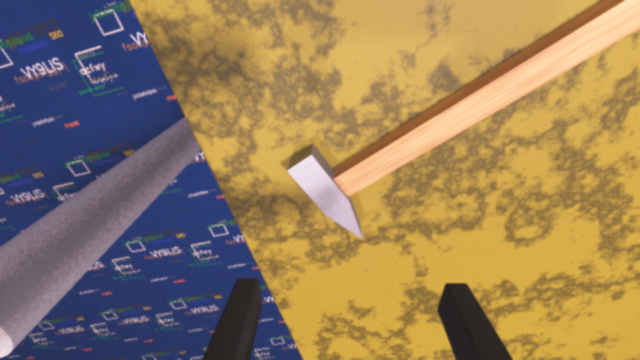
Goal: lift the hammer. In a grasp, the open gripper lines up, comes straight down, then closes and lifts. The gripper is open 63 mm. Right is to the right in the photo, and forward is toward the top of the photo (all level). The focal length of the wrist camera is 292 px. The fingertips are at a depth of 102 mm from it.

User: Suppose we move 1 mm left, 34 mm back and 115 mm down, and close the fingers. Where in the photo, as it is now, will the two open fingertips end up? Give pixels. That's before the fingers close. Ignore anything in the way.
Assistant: (294, 198) and (378, 200)

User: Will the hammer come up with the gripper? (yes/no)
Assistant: yes

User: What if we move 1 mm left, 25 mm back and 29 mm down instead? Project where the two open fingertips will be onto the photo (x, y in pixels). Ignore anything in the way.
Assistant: (275, 279) and (407, 282)
